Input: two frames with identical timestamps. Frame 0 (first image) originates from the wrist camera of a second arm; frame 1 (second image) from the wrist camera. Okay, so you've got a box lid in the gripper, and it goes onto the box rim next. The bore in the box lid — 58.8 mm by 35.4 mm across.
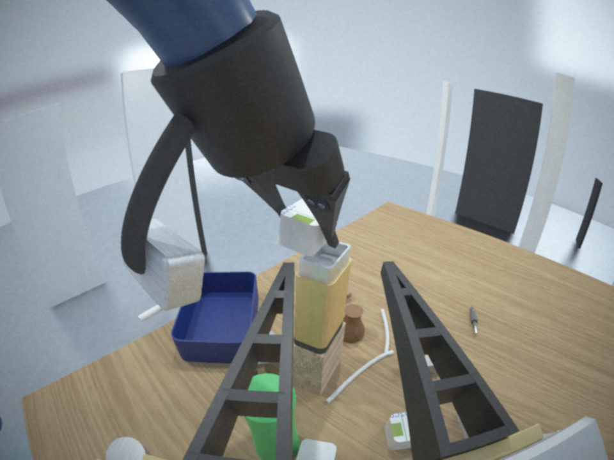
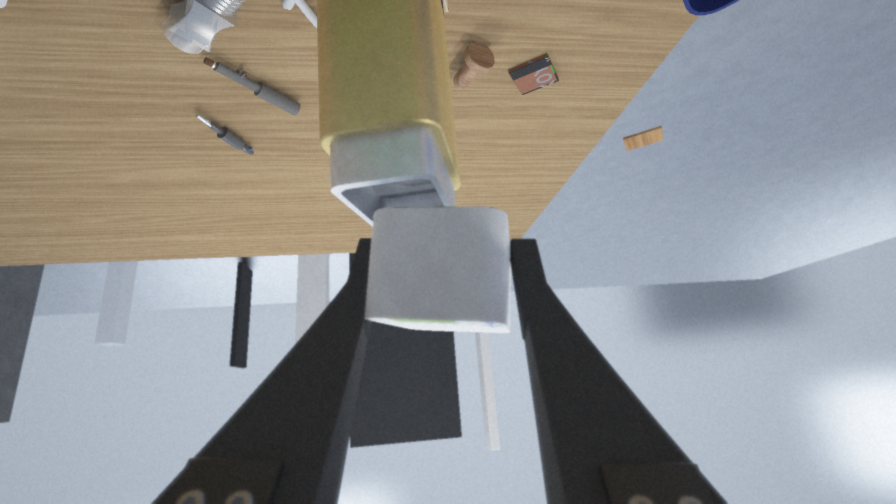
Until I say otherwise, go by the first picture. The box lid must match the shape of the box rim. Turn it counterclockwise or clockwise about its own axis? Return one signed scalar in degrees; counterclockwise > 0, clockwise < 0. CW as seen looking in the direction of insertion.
-1

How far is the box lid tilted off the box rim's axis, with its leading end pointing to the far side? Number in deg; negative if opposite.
4

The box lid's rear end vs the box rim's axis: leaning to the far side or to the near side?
near side

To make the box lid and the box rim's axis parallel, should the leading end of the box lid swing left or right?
right

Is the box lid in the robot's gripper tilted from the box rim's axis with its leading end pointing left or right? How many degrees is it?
7° left

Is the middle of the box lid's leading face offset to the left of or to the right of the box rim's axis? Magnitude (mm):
19.2 mm left

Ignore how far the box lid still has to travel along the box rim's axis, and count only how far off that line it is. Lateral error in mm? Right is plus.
-19.2 mm

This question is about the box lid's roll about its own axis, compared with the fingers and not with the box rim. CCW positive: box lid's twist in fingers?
+9°

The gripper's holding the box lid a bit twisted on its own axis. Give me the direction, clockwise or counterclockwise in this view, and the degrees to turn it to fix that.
Clockwise, 9°

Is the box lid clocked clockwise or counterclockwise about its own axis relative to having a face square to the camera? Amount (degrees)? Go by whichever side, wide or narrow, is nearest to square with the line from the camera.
21° clockwise
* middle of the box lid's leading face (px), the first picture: (307, 237)
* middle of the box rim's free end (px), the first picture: (326, 252)
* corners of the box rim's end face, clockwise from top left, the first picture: (297, 259), (322, 237), (351, 245), (331, 269)
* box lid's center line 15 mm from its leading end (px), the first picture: (310, 223)
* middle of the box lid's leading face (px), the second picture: (452, 236)
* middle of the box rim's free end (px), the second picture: (403, 209)
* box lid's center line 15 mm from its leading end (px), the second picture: (450, 281)
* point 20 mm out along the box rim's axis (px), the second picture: (406, 263)
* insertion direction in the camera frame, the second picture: [-0.09, -0.97, 0.23]
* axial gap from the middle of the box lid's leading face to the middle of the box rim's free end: 14.4 mm
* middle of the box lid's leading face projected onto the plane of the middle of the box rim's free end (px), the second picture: (448, 195)
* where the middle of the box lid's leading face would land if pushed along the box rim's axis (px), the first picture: (307, 250)

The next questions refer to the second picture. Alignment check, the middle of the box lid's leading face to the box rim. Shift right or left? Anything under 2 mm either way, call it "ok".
left
